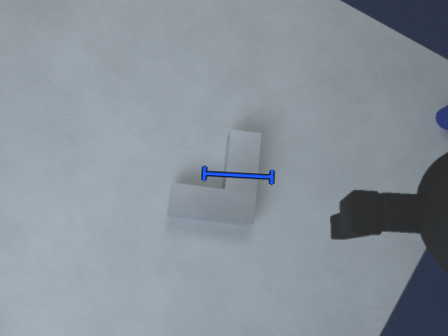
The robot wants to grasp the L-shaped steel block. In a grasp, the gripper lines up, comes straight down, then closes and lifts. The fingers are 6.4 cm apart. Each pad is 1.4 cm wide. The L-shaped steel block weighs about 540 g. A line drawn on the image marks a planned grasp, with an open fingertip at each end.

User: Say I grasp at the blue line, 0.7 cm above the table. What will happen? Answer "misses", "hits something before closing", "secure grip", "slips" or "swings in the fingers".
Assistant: secure grip
